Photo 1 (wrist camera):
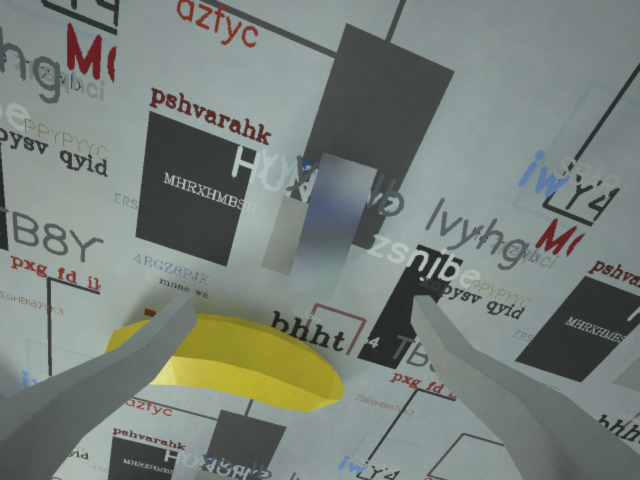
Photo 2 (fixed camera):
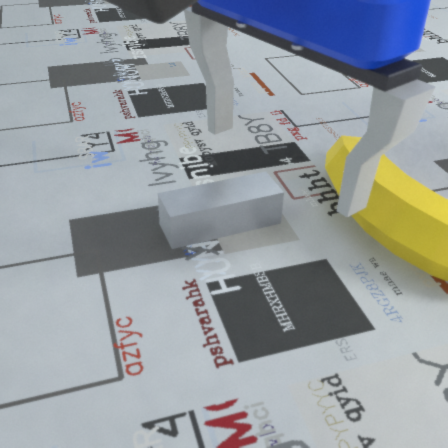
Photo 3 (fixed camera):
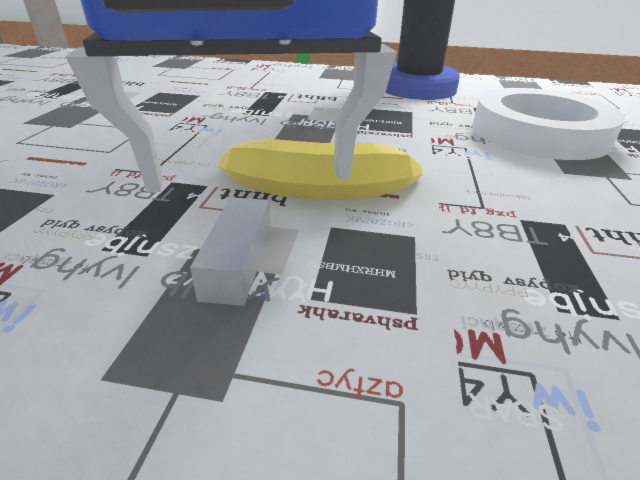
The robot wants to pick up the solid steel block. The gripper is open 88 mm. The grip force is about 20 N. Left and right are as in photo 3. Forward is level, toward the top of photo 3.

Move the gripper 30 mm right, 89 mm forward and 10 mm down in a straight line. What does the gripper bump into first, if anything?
The banana
